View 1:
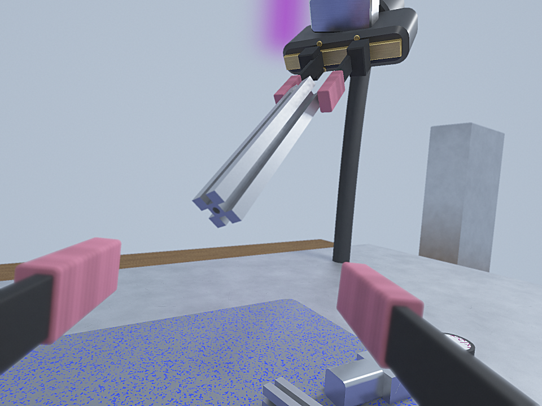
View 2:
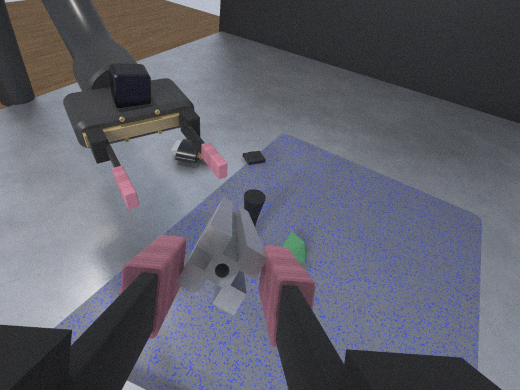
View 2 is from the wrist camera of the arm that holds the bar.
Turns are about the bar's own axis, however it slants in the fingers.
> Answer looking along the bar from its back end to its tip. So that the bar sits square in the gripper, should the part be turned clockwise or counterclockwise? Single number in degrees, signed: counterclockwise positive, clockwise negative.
24.4
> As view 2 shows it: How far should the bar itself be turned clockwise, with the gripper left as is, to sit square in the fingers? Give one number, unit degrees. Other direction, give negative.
-24.4
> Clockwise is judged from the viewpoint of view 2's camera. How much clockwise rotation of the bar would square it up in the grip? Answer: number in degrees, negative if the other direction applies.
-24.4
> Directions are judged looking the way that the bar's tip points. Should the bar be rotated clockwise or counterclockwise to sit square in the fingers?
counterclockwise
